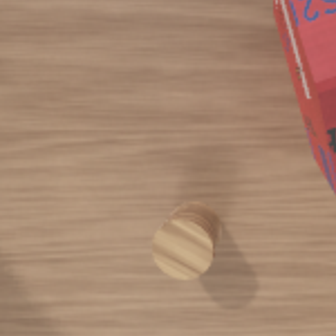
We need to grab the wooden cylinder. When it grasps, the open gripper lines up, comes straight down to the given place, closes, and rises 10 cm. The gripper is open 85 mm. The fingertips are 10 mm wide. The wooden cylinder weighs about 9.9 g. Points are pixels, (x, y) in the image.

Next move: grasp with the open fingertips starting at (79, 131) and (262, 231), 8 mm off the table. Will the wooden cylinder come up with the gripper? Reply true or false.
false
